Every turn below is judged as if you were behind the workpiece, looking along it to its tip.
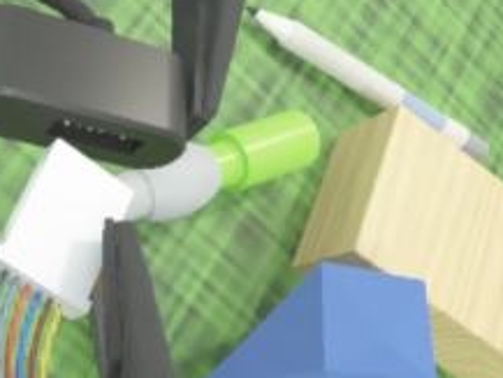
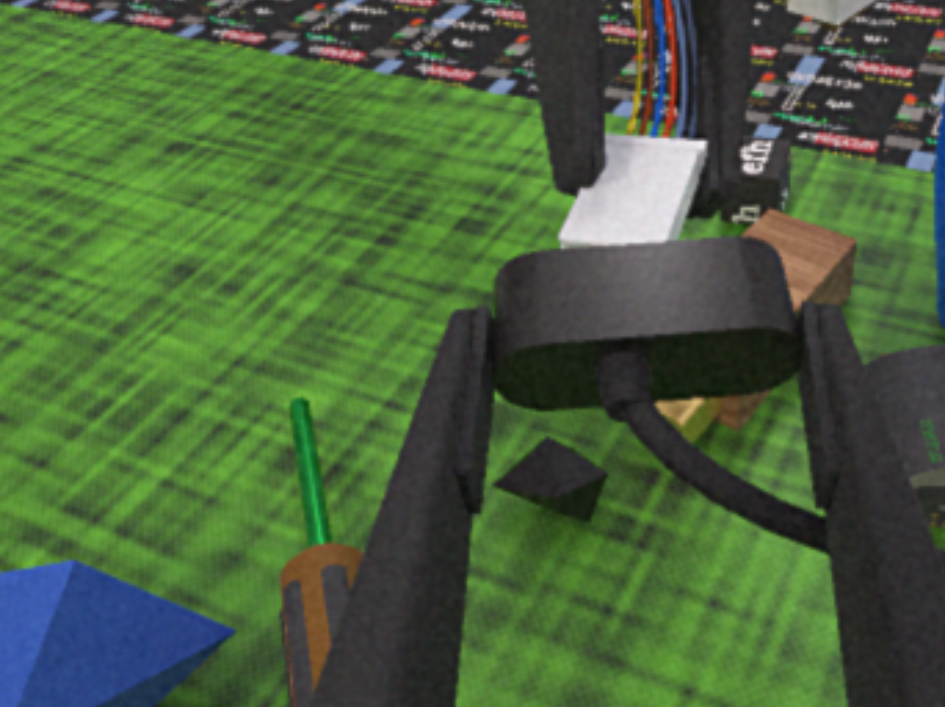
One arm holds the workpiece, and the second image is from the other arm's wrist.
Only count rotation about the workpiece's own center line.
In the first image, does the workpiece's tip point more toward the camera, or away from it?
away

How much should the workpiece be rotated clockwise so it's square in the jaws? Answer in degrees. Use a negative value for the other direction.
-29.3
